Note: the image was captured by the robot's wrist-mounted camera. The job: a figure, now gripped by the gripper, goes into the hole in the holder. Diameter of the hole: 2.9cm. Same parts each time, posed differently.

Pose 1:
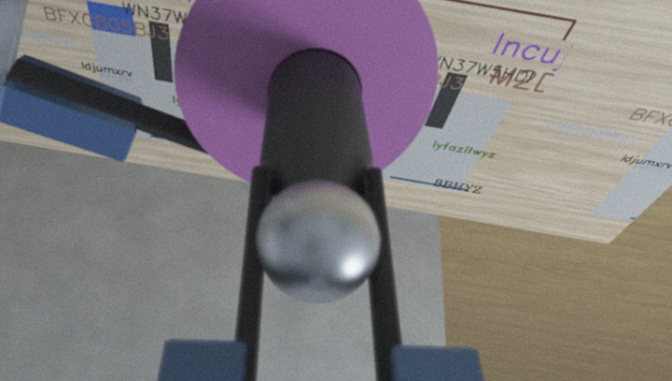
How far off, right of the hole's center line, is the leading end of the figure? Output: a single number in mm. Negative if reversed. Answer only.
0.0
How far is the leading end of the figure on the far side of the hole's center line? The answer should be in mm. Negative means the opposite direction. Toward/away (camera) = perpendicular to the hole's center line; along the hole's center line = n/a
0.0
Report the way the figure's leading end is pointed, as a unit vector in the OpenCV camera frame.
[0.04, -0.61, 0.79]

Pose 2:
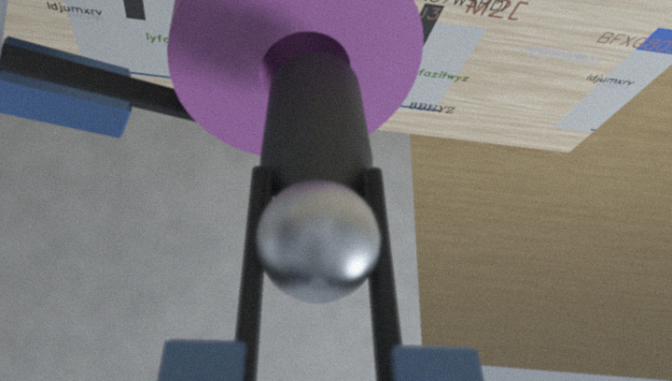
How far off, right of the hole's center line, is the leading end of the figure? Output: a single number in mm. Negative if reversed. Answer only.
2.0
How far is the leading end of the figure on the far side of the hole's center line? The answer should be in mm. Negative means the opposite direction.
0.7
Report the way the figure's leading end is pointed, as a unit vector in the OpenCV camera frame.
[0.04, -0.61, 0.79]
